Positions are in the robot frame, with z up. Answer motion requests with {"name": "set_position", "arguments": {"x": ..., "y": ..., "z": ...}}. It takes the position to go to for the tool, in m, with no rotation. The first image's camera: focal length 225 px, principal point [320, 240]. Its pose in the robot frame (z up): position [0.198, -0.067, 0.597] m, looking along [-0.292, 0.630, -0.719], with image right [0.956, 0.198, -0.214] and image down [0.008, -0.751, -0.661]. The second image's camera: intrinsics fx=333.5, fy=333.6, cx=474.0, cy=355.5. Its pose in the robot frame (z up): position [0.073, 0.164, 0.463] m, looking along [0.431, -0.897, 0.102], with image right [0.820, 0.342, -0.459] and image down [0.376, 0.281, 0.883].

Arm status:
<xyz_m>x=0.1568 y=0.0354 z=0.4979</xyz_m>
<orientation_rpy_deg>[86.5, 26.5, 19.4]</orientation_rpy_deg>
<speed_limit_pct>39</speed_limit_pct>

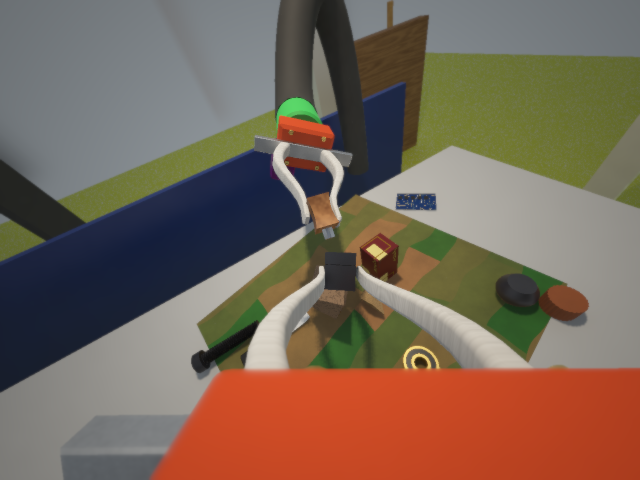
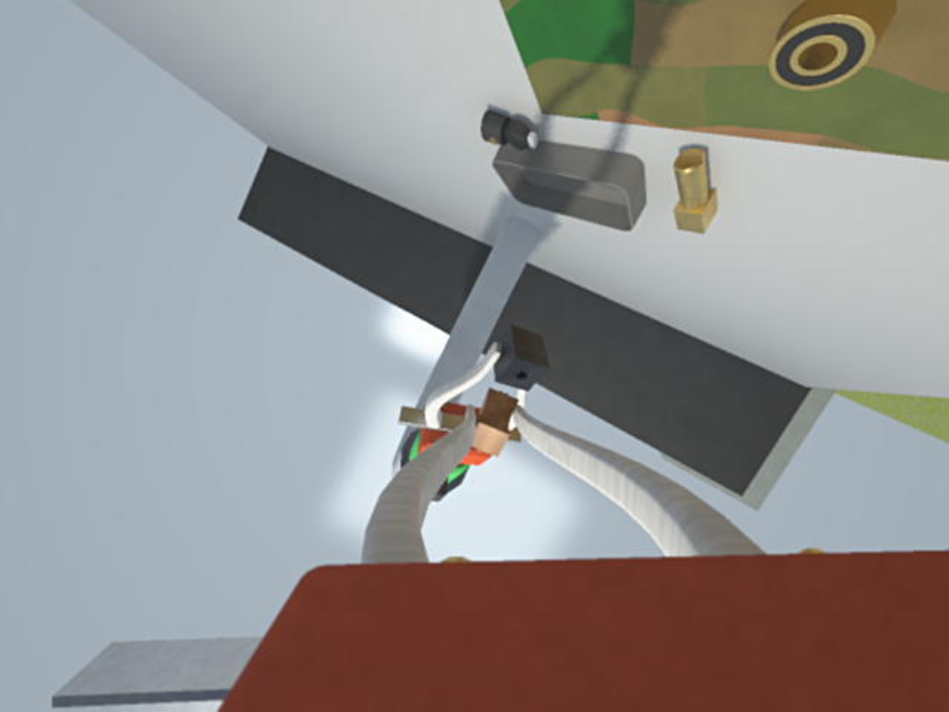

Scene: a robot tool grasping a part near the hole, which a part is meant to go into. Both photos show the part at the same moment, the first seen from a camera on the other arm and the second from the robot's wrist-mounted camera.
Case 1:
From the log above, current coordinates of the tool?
x=0.1568 y=0.0354 z=0.4979
